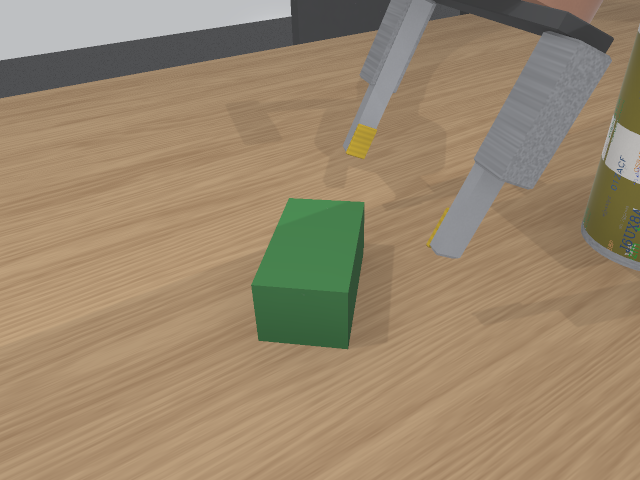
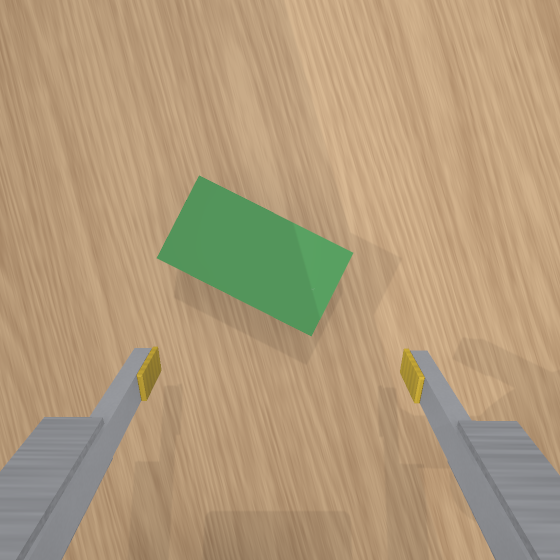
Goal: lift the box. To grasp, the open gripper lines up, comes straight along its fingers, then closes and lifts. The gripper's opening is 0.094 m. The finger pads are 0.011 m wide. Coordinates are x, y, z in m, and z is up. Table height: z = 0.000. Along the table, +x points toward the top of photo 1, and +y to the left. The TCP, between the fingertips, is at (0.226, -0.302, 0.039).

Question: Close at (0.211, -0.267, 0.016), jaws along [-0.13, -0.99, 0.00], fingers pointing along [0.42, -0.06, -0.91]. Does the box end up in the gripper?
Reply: Yes
